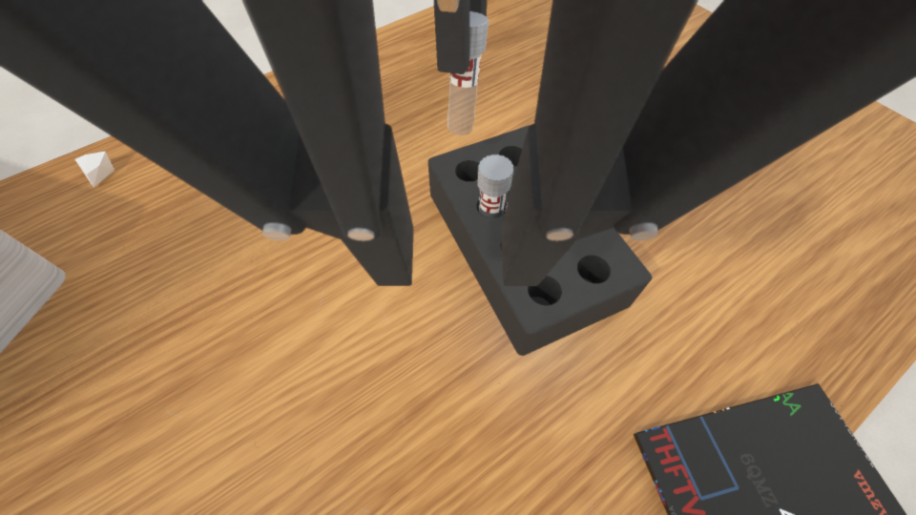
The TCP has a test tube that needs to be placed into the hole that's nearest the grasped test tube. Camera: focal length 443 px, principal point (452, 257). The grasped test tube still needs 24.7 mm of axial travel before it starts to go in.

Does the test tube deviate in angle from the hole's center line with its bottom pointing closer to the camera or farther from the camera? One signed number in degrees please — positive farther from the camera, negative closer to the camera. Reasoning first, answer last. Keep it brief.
Bottom at (460, 128)
20 mm back along its center line: (463, 87)
If it were straight, that would be at (460, 91)
The difference has a component of 5.1 px farther from the camera
At about 1.56 px/mm, that's 5.1 / 1.56 = 3.3 mm
Its rear end leans asin(3.3 / 20) = 9° that way, so its bottom points closer to the camera
Final answer: -9

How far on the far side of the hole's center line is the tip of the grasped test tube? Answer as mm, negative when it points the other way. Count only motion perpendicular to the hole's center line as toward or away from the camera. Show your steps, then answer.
Bottom at (460, 128), hole at (469, 170)
Gap along the axis ≈ 24.7 mm
Pushed straight in, it lands at (459, 166)
Its miss has a component of 4.2 px farther from the camera
Scale that way ≈ 1.49 px/mm
Offset = 4.2 / 1.49 = 2.8 mm
Final answer: 2.8

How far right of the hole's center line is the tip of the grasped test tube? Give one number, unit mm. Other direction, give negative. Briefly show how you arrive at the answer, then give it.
Bottom at (460, 128), hole at (469, 170)
Gap along the axis ≈ 24.7 mm
Pushed straight in, it lands at (459, 166)
Its miss has a component of 9.7 px left
Scale that way ≈ 2.0 px/mm
Offset = 9.7 / 2.0 = 4.8 mm
Final answer: -4.8
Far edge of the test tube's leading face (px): (460, 122)
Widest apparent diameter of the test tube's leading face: 23 px
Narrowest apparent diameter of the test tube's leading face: 13 px
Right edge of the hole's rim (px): (483, 171)
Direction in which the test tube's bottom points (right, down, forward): [-0.06, 0.65, 0.76]
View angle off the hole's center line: 43°
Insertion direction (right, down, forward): [0.00, 0.52, 0.85]
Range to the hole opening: 22.5 cm
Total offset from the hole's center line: 5.6 mm
